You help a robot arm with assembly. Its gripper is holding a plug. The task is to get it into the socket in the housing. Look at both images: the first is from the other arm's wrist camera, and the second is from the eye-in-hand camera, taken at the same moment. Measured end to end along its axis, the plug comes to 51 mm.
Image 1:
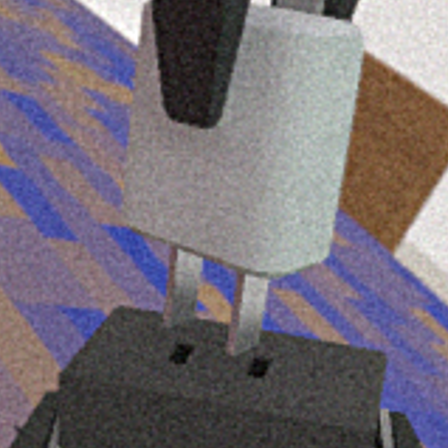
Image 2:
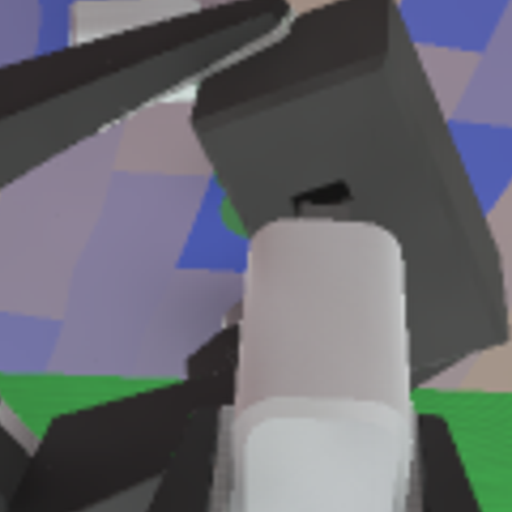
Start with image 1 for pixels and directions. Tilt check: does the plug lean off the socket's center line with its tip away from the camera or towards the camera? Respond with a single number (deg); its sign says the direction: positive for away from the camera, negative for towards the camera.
-1
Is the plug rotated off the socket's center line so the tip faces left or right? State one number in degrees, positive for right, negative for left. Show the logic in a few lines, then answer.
Tip at (209, 336)
50 mm back along its center line: (253, 13)
If it were straight, that would be at (242, 12)
The difference has a component of 10.1 px right
At about 7.28 px/mm, that's 10.1 / 7.28 = 1.4 mm
Its rear end leans asin(1.4 / 50) = 2° that way, so its tip points left
=> -2
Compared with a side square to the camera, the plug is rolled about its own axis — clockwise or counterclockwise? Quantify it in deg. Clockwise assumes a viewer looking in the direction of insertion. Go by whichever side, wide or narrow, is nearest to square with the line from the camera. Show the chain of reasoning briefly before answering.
Across its tip, its midline runs from (175, 321) to (246, 352)
Square to the camera, that would run from (164, 330) to (255, 342)
So it's rolled about 36° clockwise
=> 36° clockwise
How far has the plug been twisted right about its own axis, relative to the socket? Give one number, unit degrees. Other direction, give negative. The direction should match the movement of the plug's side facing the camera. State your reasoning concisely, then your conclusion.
Across its tip, its midline runs from (175, 321) to (246, 352)
Matched to the socket, that would run from (165, 327) to (254, 345)
So it's rolled about 26° left
=> -26
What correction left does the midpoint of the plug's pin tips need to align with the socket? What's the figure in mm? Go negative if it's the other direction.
-1.9
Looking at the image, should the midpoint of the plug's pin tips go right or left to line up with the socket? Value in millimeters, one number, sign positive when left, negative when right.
-1.9
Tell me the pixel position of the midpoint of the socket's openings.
(219, 359)
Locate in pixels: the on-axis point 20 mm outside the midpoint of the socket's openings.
(231, 240)
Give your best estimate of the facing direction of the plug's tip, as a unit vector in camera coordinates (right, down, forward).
[-0.13, 0.86, 0.49]
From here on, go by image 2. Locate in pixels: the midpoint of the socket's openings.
(338, 236)
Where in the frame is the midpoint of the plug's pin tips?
(321, 248)
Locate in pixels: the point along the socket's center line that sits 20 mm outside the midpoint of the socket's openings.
(334, 323)
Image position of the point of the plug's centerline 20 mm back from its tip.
(320, 340)
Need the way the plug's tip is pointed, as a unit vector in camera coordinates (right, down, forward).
[-0.01, -0.67, 0.74]
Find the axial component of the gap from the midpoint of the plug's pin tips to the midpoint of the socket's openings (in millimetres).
4.4
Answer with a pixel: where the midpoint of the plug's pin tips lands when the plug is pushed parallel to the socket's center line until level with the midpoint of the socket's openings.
(322, 230)
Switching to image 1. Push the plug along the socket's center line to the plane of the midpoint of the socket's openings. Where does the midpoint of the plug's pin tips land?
(207, 361)
